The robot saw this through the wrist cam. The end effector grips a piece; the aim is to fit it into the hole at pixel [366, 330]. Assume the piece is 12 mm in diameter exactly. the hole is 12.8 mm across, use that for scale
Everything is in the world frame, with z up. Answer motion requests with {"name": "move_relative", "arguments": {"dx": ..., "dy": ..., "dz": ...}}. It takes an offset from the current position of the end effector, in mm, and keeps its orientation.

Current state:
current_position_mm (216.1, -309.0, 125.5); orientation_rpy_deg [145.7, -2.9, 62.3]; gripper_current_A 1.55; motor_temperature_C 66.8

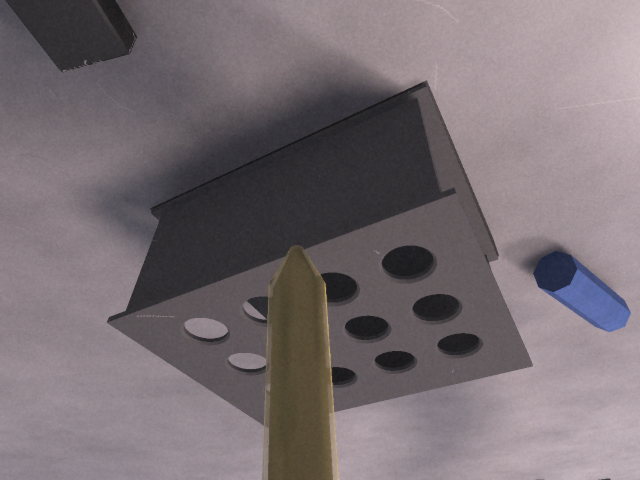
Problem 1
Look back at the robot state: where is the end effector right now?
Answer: (216.1, -309.0, 125.5)
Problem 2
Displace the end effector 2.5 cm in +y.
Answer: {"name": "move_relative", "arguments": {"dx": 0.0, "dy": 25.0, "dz": 0.0}}
